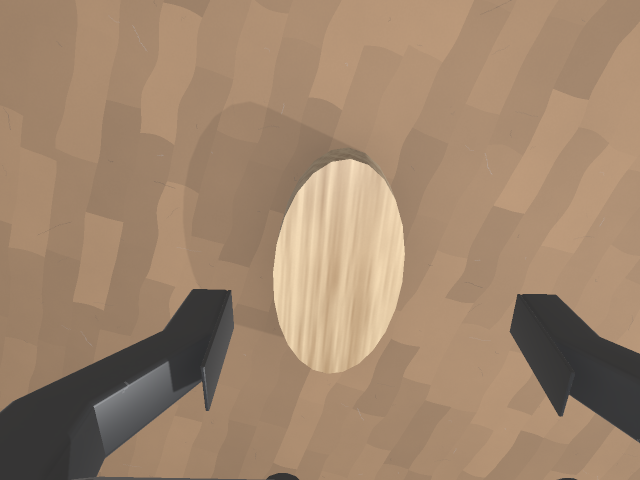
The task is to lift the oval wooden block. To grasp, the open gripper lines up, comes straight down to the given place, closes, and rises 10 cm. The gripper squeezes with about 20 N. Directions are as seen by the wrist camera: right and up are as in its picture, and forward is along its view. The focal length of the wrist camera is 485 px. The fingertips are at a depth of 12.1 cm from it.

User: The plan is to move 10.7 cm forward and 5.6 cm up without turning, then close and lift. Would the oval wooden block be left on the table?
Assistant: Yes.

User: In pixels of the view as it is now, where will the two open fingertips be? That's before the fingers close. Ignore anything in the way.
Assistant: (273, 157) and (422, 158)

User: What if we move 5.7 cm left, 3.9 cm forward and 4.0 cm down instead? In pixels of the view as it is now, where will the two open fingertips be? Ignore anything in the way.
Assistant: (81, 411) and (292, 415)

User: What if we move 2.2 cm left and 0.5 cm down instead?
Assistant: (146, 326) and (426, 331)

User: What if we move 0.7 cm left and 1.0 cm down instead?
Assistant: (204, 348) and (484, 352)

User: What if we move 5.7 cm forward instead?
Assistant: (261, 286) and (452, 289)

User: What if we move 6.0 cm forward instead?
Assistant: (261, 286) and (449, 288)

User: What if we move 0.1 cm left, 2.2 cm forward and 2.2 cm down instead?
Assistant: (244, 373) and (480, 377)

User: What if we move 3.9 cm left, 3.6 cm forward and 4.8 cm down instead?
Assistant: (133, 440) and (349, 444)
